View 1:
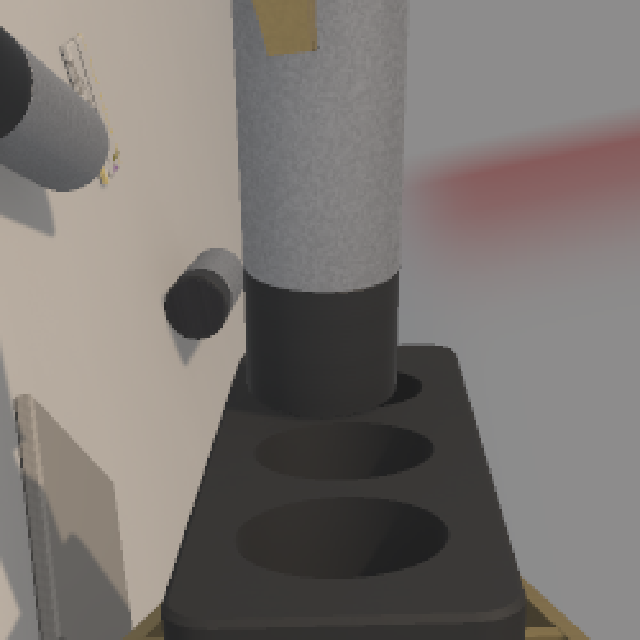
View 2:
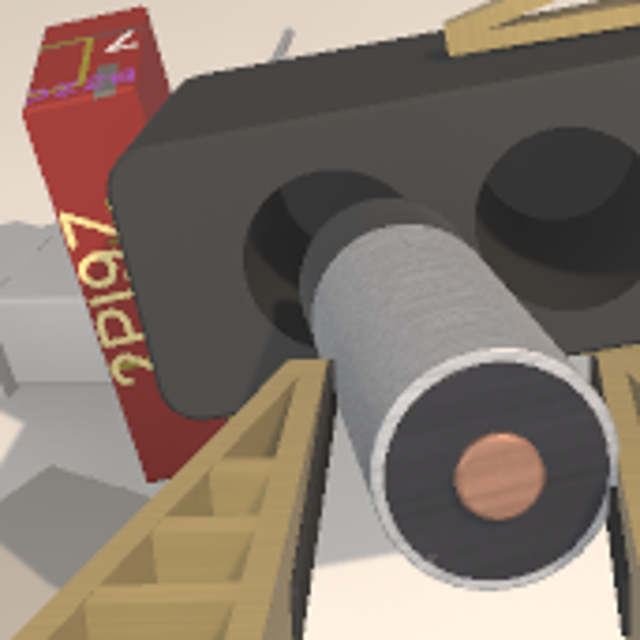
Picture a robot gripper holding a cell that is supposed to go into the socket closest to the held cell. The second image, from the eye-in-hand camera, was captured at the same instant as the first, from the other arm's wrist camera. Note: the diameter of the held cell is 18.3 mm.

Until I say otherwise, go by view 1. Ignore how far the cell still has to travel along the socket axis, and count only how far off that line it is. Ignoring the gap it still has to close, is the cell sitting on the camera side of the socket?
Yes
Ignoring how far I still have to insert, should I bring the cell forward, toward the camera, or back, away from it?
I should bring it back.
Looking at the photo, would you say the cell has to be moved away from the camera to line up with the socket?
Yes
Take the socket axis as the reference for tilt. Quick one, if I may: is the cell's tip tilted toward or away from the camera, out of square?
Away
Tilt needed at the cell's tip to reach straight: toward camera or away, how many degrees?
Toward, 10°
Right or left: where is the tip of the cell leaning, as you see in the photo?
left
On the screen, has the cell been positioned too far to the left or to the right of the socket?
It has been positioned too far to the left.
